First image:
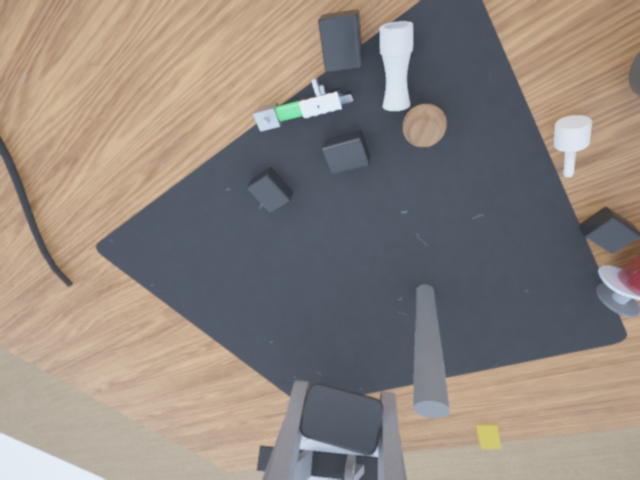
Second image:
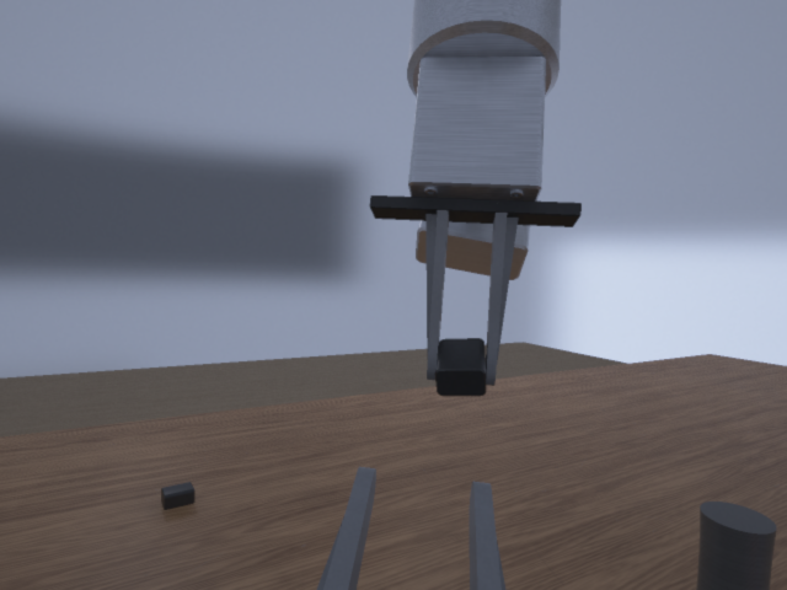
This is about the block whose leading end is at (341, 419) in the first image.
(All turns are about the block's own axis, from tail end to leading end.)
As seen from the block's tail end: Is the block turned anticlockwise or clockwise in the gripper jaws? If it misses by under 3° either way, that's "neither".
clockwise
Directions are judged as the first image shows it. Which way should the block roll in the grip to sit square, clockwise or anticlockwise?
anticlockwise
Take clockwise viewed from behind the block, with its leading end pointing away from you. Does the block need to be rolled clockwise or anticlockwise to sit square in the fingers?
anticlockwise
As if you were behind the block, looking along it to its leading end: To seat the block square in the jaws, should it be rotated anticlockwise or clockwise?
anticlockwise
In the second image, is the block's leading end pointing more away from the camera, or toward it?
toward
